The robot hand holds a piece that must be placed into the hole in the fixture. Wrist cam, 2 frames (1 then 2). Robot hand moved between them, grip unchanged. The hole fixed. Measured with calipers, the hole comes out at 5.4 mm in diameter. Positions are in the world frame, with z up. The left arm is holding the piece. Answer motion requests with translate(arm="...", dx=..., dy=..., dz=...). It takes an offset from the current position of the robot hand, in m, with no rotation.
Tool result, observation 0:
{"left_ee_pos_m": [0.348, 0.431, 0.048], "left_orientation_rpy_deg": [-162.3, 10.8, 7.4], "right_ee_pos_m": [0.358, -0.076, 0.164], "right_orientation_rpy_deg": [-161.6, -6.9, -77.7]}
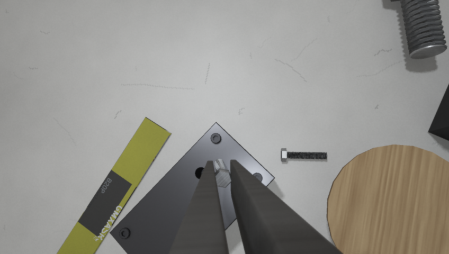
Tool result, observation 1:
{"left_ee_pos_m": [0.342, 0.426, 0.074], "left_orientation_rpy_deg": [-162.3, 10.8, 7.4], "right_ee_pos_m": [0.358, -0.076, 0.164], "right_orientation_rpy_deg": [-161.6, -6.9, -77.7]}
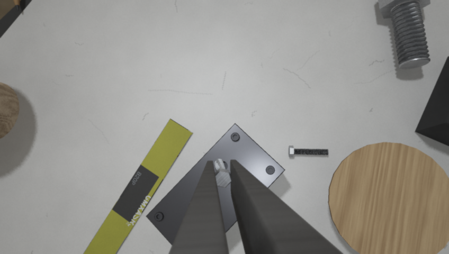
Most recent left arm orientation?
[-162.3, 10.8, 7.4]
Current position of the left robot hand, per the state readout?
[0.342, 0.426, 0.074]
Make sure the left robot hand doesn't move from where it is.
translate(arm="left", dx=0.000, dy=0.000, dz=0.000)
